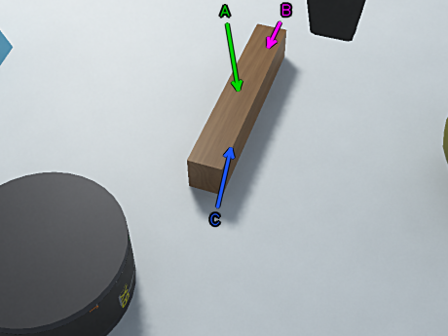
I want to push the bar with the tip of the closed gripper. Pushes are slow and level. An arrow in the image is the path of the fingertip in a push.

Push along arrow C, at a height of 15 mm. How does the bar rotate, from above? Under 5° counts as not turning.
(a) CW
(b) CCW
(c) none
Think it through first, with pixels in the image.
The push goes from (217, 206) to (230, 149).
In the image, it goes mostly up.
The center of mass is at (241, 102).
The push's line passes through the center of mass.
Pushing up, through the center of mass, slides it with almost no turn.
Answer: c
